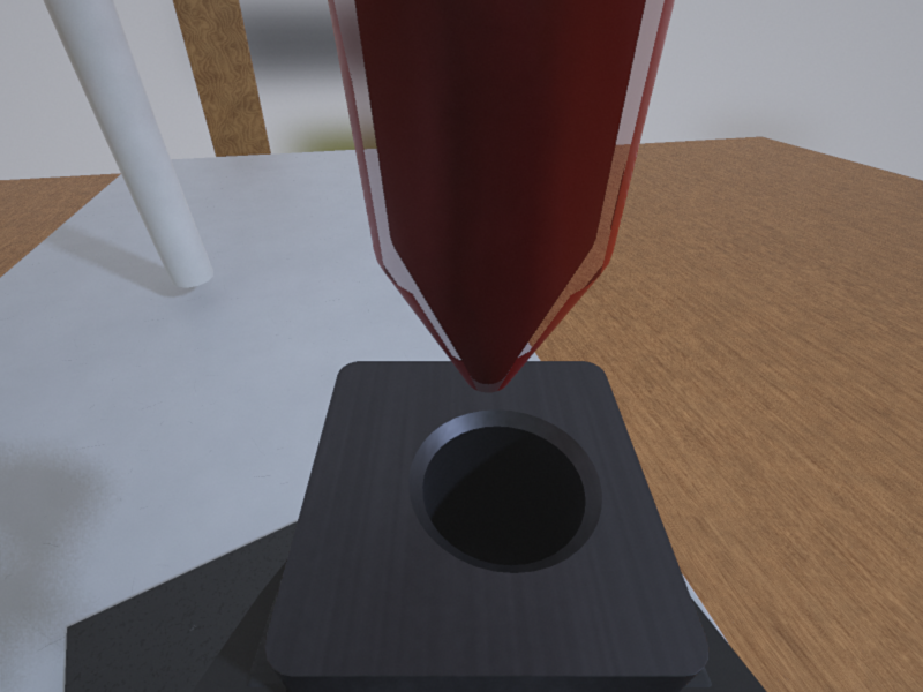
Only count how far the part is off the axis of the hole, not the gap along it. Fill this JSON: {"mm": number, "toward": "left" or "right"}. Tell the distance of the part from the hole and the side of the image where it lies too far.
{"mm": 2.7, "toward": "left"}

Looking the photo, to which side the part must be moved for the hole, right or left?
Right

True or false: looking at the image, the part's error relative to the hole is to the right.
False

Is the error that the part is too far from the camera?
No

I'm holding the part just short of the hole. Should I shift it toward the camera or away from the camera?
I should shift it away from the camera.

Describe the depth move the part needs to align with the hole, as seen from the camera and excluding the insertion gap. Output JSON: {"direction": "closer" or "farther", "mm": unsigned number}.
{"direction": "farther", "mm": 1.1}

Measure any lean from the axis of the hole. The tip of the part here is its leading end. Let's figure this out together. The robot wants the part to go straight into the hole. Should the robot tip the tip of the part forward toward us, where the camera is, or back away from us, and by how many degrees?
Forward toward us, 6 degrees.

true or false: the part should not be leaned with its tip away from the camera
true
